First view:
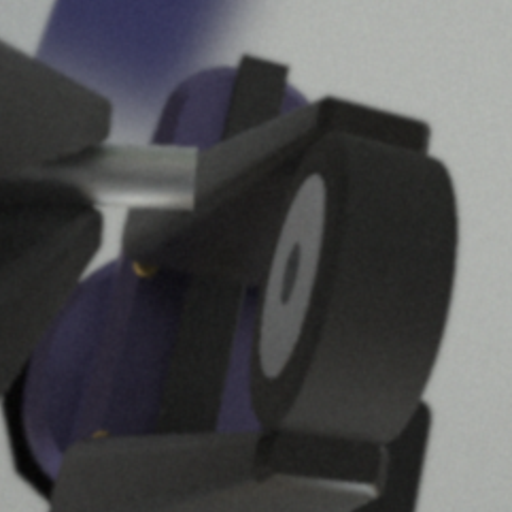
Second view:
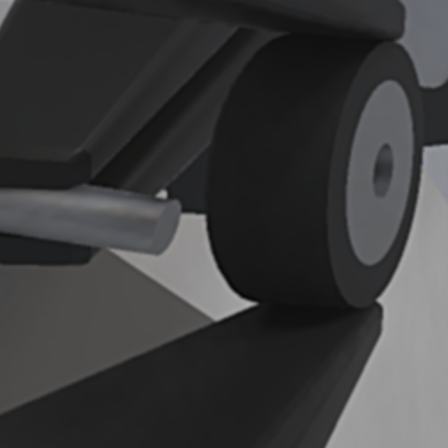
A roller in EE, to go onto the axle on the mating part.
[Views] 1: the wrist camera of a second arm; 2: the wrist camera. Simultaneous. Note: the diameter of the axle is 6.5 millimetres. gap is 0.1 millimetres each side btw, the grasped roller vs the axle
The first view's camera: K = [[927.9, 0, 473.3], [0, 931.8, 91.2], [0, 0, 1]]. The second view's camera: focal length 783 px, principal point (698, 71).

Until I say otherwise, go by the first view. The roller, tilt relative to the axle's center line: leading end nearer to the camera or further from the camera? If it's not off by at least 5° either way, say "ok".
nearer
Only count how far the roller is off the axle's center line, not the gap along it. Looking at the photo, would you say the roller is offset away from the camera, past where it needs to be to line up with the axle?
No
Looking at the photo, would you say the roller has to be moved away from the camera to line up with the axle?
Yes
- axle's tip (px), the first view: (195, 178)
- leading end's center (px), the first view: (290, 273)
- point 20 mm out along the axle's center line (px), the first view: (381, 186)
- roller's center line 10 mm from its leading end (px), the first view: (378, 290)
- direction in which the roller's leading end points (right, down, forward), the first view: [-0.90, -0.26, -0.35]
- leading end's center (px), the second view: (277, 165)
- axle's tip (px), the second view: (166, 227)
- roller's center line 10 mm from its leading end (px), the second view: (363, 170)
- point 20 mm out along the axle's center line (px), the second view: (345, 256)
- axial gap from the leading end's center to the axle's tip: 10 mm
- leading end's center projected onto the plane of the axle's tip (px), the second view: (182, 147)
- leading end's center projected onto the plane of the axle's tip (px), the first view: (188, 271)
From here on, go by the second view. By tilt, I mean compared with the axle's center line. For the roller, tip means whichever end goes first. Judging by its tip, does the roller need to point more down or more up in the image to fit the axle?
up
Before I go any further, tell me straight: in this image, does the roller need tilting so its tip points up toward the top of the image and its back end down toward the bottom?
Yes
